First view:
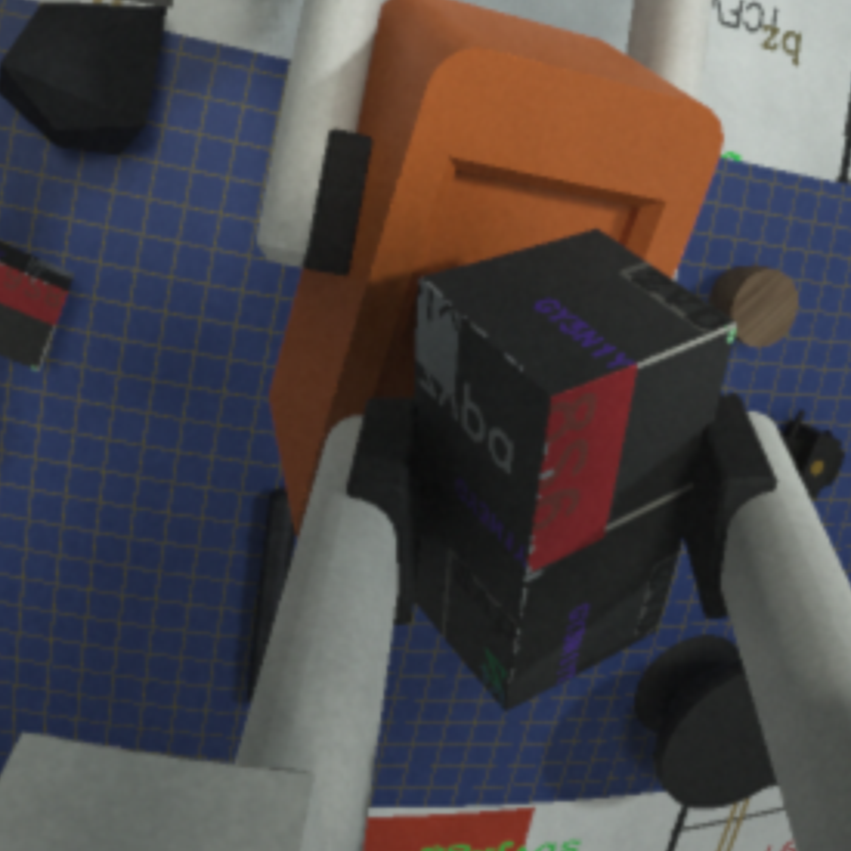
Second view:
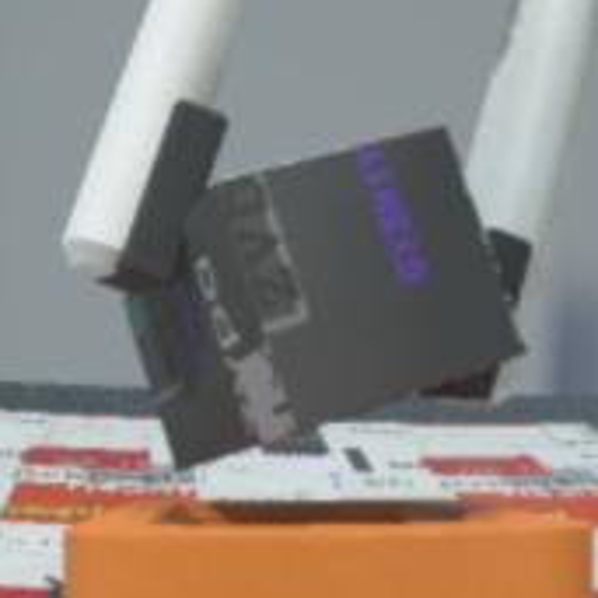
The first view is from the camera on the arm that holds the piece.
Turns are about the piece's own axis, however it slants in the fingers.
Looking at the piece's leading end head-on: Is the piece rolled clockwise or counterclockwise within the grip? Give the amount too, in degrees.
Counterclockwise, 5°
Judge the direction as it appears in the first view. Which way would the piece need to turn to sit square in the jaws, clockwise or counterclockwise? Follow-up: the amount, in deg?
Counterclockwise, 5°
